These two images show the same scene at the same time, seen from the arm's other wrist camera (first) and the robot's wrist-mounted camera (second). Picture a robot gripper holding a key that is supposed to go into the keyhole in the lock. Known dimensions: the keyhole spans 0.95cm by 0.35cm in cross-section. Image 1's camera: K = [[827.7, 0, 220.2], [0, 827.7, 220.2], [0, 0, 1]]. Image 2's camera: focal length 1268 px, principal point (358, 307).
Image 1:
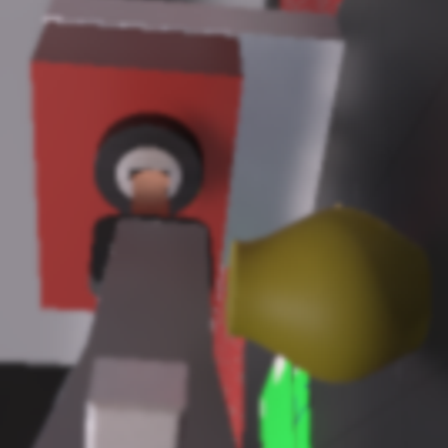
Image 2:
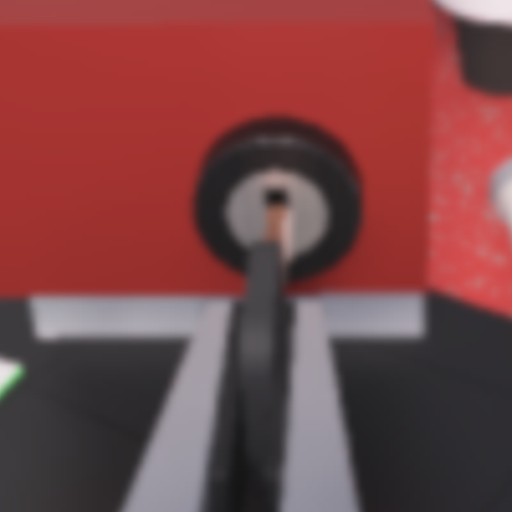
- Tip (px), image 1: (151, 175)
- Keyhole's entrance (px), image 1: (148, 175)
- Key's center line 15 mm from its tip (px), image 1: (151, 212)
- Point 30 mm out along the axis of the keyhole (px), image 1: (141, 254)
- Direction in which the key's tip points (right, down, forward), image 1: [-0.07, -0.58, 0.81]
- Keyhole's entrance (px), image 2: (277, 215)
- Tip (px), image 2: (279, 220)
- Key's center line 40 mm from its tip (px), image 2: (260, 402)
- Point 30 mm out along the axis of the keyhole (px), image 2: (264, 337)
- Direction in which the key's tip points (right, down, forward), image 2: [0.01, -0.63, 0.78]
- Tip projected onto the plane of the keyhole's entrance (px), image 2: (279, 219)
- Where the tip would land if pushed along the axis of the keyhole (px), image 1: (151, 174)
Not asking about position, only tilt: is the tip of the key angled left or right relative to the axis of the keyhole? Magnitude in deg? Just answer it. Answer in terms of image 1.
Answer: Left, 3°
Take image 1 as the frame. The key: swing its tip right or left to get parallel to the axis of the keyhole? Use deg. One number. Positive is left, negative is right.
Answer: -3
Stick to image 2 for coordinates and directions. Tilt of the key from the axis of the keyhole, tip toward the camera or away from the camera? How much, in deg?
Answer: Toward, 3°
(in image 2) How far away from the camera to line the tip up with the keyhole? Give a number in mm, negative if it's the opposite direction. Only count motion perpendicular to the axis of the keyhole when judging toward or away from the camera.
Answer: -0.7
